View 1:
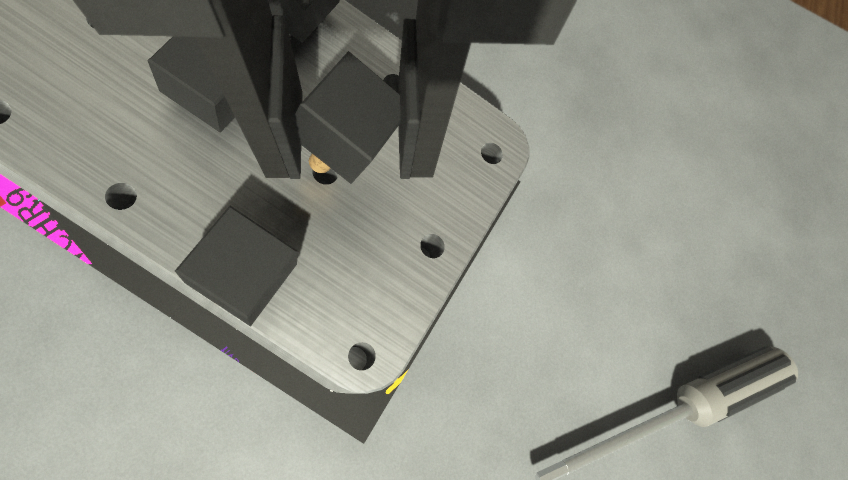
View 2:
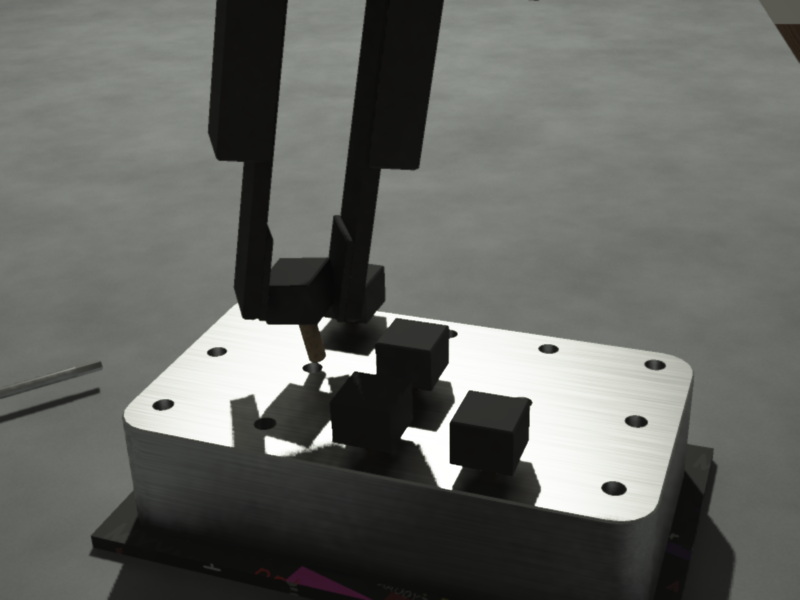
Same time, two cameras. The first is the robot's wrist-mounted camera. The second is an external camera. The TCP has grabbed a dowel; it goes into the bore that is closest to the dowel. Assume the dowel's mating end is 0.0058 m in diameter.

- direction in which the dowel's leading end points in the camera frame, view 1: [-0.43, 0.25, 0.87]
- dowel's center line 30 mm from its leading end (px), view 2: x=294, y=277
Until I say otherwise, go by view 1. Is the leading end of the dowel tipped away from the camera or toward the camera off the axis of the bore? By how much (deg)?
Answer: toward, 2°
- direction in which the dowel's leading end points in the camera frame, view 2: [0.21, 0.85, 0.49]
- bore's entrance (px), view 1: x=325, y=172
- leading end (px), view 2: x=318, y=358
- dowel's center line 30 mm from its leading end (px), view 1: x=357, y=108
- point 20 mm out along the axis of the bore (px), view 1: x=332, y=139
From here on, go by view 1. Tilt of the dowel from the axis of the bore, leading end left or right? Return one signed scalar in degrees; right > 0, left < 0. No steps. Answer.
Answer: -11
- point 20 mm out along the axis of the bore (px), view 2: x=308, y=311
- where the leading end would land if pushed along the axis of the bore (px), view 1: x=318, y=168
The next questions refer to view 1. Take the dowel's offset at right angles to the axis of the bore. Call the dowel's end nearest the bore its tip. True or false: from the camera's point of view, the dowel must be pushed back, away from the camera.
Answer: False
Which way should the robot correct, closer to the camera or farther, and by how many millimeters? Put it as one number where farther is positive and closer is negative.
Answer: -0.7 mm
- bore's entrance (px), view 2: x=312, y=367
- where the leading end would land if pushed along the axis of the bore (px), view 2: x=318, y=368
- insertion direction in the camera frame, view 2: [0.03, 0.89, 0.46]
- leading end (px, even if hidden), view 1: x=319, y=163
